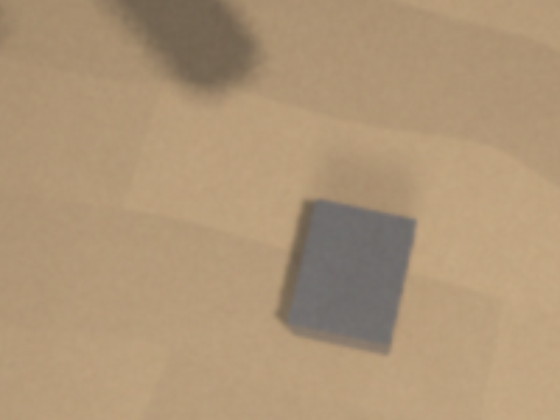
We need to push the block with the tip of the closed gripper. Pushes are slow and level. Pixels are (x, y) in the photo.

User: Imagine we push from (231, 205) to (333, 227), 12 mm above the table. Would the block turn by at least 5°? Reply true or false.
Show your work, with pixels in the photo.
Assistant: In the photo, it goes mostly right.
The center of mass is at (353, 279).
The push's line passes above the center of mass.
Pushing right, above the center of mass, turns it clockwise.
Answer: true
